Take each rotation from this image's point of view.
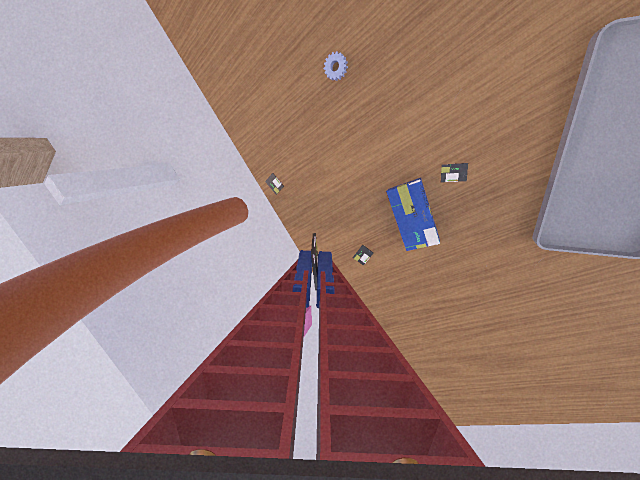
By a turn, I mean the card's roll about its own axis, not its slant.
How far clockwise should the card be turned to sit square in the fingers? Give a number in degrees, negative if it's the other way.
8
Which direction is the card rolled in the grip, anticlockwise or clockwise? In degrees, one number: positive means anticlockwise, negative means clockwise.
8
